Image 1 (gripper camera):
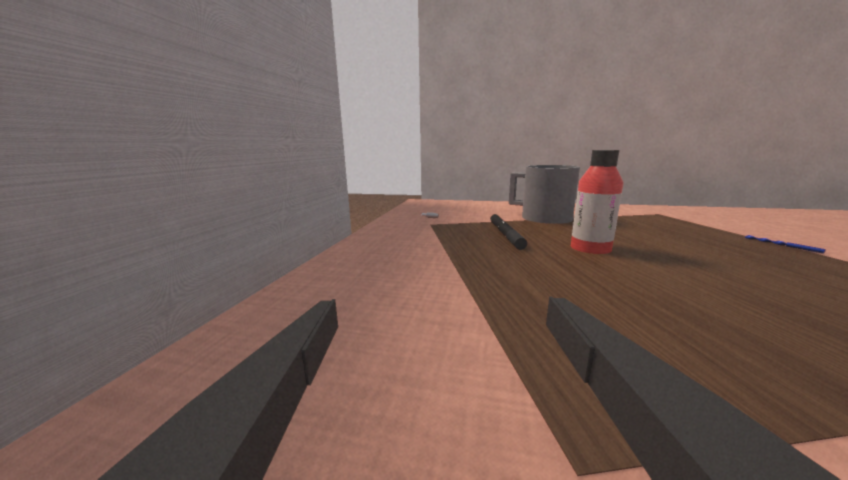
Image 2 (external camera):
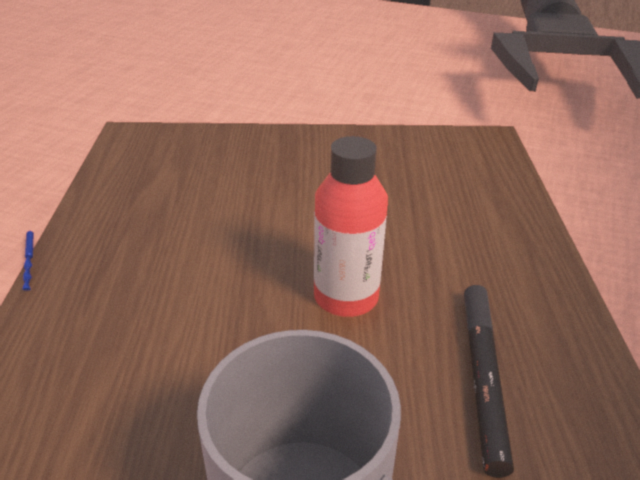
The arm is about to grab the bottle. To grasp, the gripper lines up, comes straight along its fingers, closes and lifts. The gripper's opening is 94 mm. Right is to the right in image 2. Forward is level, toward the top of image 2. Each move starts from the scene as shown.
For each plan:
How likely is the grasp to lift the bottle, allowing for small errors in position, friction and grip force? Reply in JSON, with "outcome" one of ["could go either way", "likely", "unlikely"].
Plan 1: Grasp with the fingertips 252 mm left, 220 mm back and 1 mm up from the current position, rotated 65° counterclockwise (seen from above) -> {"outcome": "unlikely"}
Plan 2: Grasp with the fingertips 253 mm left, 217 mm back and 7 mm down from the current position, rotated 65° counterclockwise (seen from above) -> {"outcome": "unlikely"}
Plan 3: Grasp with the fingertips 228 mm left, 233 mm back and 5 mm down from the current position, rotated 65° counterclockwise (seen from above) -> {"outcome": "likely"}
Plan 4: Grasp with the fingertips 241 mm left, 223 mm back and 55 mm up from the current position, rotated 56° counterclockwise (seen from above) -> {"outcome": "could go either way"}
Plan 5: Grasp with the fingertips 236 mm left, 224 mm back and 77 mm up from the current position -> {"outcome": "unlikely"}
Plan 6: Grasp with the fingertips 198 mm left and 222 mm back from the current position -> {"outcome": "unlikely"}
